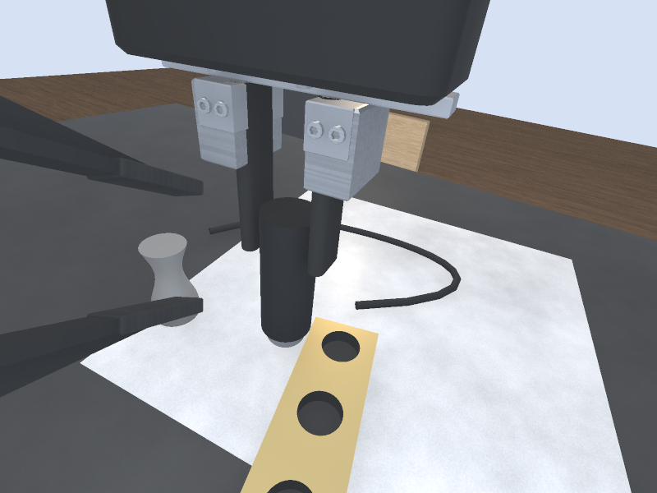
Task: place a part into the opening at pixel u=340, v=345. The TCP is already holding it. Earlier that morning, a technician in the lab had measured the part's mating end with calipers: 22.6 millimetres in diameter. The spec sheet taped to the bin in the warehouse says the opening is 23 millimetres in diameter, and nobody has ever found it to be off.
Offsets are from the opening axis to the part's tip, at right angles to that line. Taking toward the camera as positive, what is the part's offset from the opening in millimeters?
-4 mm

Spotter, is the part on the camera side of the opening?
No

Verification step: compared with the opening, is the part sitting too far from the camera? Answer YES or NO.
YES

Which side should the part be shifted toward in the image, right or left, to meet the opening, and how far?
Right, 33 mm
